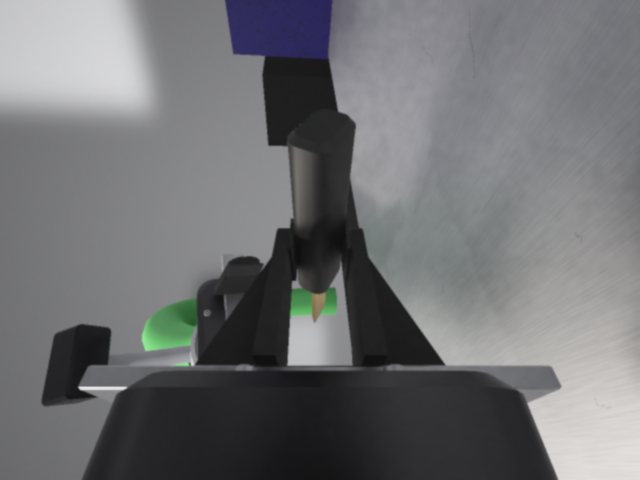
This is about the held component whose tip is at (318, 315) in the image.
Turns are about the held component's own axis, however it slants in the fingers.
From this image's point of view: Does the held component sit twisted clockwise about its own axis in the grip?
Yes
